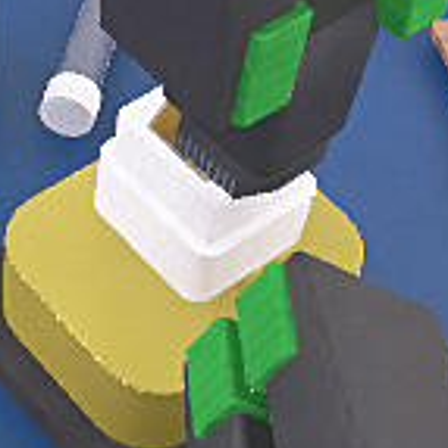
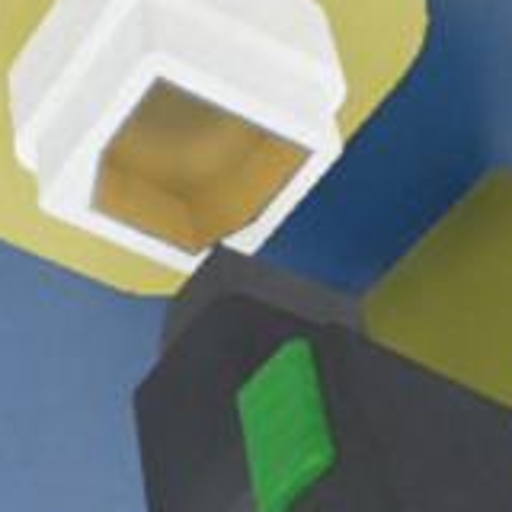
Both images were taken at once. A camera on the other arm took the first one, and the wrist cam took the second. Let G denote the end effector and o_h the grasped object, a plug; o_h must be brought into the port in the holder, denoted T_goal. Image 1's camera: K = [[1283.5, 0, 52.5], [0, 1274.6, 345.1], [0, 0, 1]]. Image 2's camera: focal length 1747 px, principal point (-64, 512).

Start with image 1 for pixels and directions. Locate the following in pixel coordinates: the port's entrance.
(217, 129)

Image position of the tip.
(242, 149)

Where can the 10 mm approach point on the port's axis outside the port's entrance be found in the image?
(228, 83)

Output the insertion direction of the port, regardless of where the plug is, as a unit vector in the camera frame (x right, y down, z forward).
[-0.05, 0.53, 0.85]

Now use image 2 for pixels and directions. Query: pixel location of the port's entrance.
(188, 175)

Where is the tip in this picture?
(245, 320)

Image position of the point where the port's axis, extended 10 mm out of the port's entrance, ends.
(200, 239)

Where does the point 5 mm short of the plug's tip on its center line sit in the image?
(252, 353)

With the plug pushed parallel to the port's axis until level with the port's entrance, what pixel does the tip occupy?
(233, 258)

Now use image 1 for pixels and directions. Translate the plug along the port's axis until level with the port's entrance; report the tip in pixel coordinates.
(230, 192)

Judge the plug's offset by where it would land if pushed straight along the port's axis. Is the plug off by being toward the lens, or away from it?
Toward the lens, 12 mm.

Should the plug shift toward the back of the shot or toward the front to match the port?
Toward the back

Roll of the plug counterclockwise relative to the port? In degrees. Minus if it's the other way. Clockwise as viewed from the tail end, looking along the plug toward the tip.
1.7

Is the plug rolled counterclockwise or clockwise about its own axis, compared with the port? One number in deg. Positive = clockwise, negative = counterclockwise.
-1.7

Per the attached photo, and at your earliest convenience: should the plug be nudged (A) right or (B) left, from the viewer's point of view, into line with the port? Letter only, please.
B

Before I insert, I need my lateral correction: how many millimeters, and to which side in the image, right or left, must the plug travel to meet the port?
4 mm, left
